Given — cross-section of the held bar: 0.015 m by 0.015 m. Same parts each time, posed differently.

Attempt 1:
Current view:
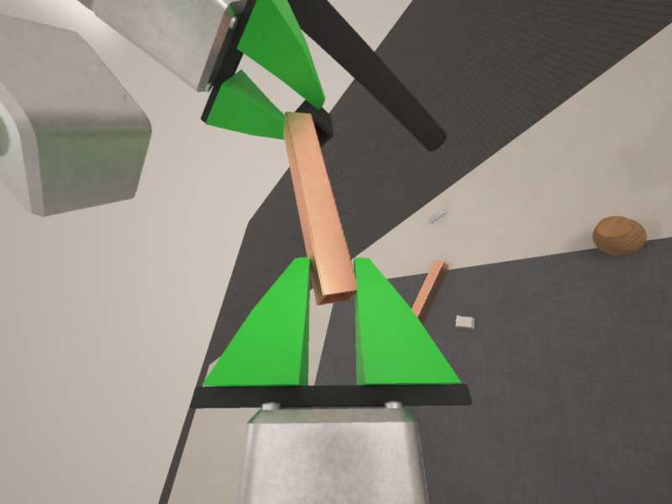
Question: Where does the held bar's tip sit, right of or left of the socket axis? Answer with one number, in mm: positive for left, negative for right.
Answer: 8.6
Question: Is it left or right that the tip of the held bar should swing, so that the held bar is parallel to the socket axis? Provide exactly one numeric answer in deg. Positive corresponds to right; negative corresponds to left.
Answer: 8
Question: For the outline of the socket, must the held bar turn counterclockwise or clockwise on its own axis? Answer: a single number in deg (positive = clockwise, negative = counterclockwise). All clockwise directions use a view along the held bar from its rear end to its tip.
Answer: 34
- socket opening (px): (312, 136)
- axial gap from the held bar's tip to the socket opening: 2.2 mm

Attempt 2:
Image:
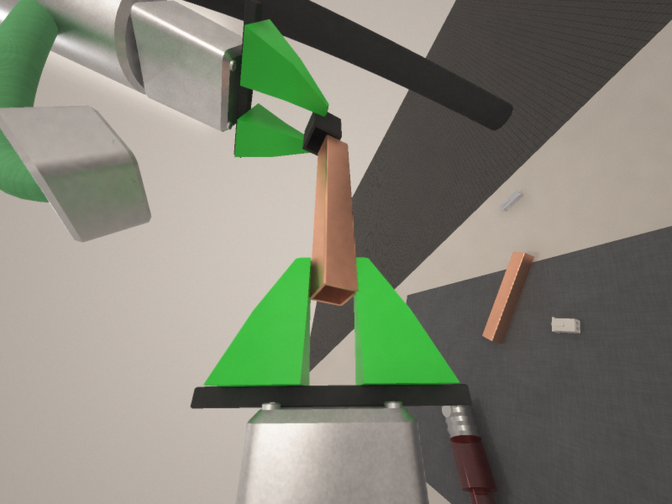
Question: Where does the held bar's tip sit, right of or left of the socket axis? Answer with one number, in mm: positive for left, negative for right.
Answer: -7.1
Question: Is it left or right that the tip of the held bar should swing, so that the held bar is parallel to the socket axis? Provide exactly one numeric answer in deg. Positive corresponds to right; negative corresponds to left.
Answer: 0
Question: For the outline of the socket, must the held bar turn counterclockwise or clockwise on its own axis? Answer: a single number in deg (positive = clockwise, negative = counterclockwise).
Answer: 1
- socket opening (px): (321, 143)
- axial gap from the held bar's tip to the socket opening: 0.6 mm

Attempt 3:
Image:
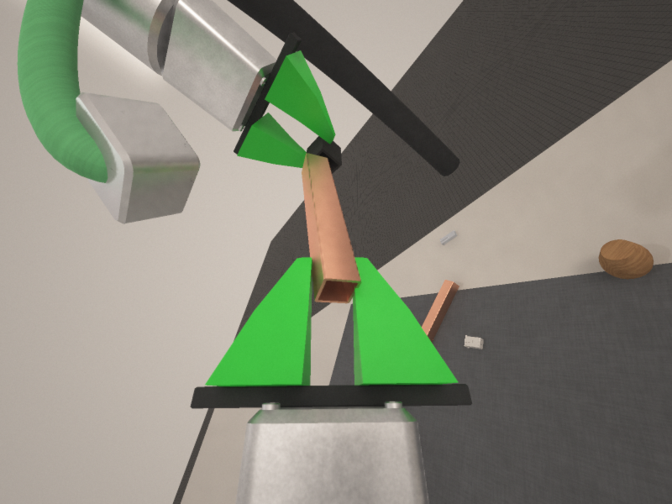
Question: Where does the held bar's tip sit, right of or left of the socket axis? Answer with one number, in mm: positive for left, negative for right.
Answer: 6.3
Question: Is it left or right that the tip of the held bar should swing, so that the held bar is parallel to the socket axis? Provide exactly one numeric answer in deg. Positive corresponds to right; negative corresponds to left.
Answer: 7
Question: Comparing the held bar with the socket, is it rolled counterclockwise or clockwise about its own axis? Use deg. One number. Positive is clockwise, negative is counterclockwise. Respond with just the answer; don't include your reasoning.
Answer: -26
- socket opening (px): (323, 165)
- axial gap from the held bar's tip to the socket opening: 10.9 mm

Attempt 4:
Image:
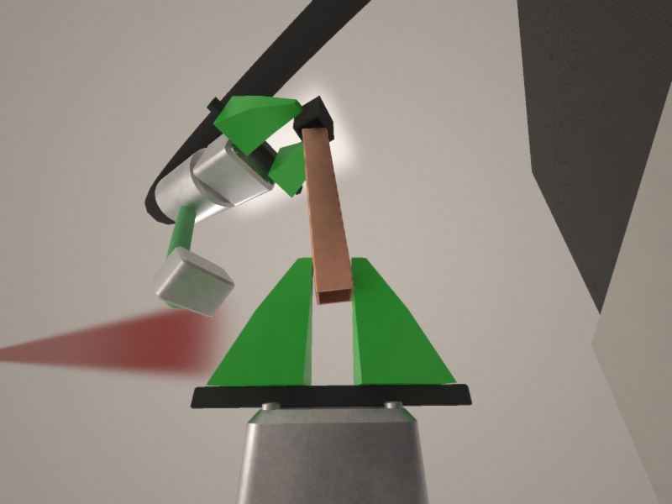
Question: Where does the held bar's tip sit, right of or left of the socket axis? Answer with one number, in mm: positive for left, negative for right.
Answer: -0.8
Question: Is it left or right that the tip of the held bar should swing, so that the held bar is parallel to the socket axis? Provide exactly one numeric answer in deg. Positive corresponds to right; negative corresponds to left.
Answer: 6
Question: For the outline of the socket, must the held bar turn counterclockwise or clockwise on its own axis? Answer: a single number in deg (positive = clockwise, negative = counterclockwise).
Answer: -28
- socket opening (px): (313, 133)
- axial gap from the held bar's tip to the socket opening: 4.0 mm

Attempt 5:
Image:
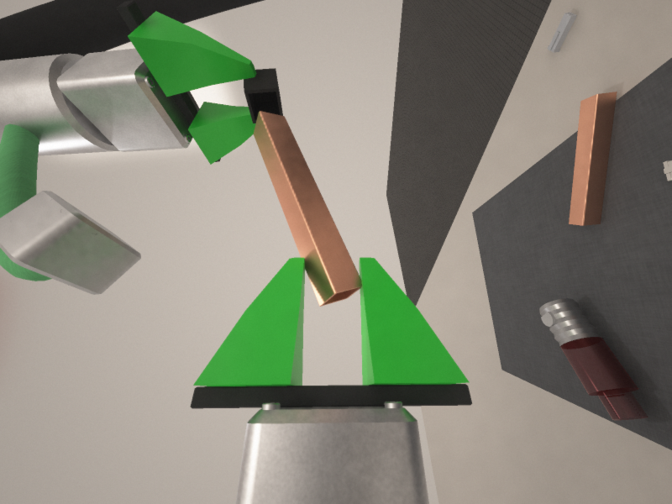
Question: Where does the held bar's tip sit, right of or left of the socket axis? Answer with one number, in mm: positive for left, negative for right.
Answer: -1.3
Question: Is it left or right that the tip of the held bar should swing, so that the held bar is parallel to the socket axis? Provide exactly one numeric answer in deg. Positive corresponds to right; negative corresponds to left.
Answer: 13
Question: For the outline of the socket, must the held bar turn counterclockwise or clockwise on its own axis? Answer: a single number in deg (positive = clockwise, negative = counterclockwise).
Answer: -26
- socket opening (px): (265, 106)
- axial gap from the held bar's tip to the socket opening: 15.8 mm
